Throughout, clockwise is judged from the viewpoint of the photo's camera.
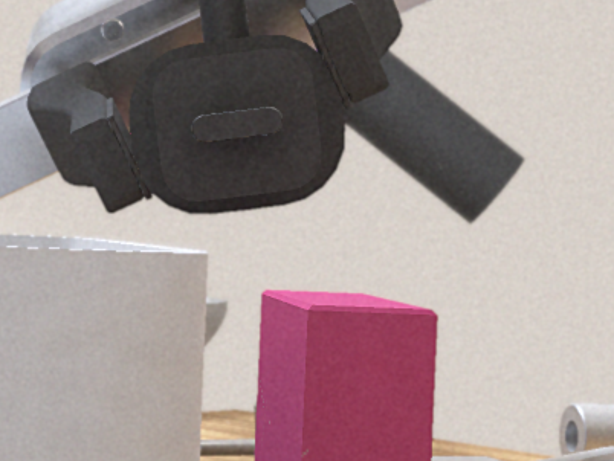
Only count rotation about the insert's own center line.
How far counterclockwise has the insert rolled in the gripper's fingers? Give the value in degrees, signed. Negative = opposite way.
-17
